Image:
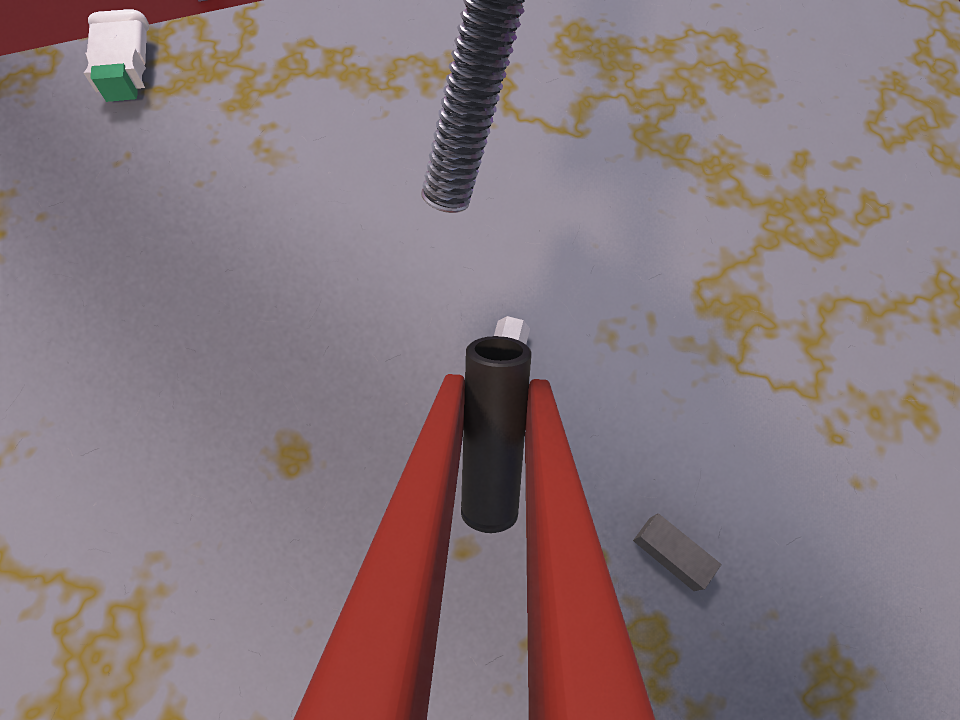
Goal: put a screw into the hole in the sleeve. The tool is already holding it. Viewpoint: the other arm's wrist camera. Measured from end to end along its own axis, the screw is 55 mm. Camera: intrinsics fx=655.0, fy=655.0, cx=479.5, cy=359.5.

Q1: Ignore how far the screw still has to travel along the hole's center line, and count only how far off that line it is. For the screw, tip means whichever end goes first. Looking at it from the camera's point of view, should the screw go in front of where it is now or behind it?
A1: behind

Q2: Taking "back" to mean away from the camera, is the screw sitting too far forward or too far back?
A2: too far forward

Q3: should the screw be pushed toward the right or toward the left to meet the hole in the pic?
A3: toward the right

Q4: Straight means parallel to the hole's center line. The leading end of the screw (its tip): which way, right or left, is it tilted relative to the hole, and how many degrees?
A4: Left, 13°

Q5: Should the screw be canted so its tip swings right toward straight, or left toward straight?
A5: Right

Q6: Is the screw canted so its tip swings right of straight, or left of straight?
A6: Left

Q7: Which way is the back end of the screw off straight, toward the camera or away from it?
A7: Toward the camera, by 16°.

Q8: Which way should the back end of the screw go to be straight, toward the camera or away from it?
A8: Away from the camera, by 16°.

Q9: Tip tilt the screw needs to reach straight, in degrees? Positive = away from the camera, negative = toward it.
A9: -16°
